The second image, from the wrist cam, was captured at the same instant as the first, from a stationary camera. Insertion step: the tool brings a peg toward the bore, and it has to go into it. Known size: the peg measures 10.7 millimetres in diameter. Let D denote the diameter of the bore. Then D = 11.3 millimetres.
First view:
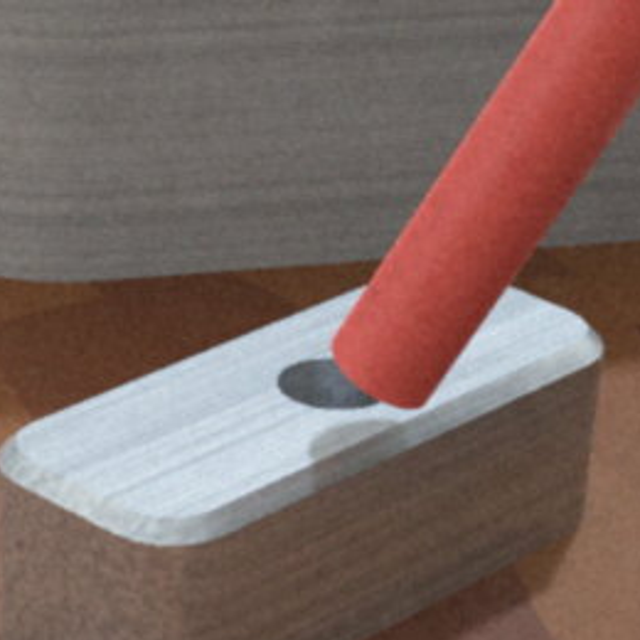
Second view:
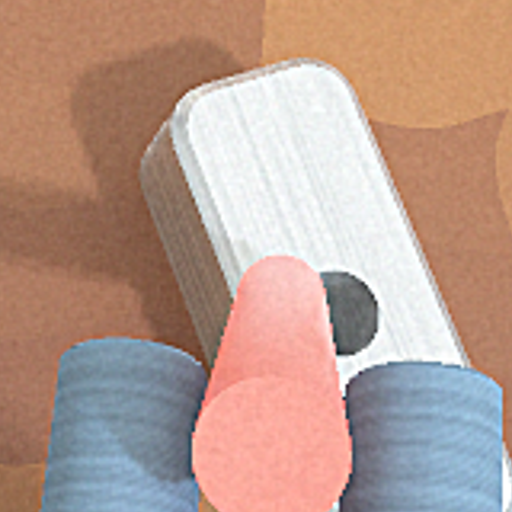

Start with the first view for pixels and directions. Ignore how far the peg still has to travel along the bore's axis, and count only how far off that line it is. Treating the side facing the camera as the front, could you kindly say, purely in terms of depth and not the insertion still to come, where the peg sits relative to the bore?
In front of it

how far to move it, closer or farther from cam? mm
farther, 8.1 mm

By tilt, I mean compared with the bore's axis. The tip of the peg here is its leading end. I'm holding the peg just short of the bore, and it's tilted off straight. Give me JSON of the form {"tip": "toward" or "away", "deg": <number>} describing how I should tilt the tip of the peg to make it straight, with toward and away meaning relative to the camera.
{"tip": "toward", "deg": 6}

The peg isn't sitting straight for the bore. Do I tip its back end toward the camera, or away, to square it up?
Away

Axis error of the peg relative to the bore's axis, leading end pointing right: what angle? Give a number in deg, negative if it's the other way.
-27
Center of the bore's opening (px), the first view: (334,384)
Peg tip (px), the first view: (380,369)
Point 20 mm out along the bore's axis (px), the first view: (346,186)
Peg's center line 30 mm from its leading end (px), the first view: (555,112)
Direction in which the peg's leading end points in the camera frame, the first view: [-0.49, 0.63, 0.60]
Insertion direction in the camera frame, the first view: [-0.05, 0.80, 0.60]
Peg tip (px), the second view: (280,297)
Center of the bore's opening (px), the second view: (337,313)
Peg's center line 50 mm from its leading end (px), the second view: (276,368)
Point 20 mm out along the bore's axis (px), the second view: (397,274)
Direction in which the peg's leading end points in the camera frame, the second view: [0.17, -0.08, 0.98]
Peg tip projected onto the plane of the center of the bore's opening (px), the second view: (267,308)
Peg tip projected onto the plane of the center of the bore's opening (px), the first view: (376,424)

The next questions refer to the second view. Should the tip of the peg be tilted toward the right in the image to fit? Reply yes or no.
no
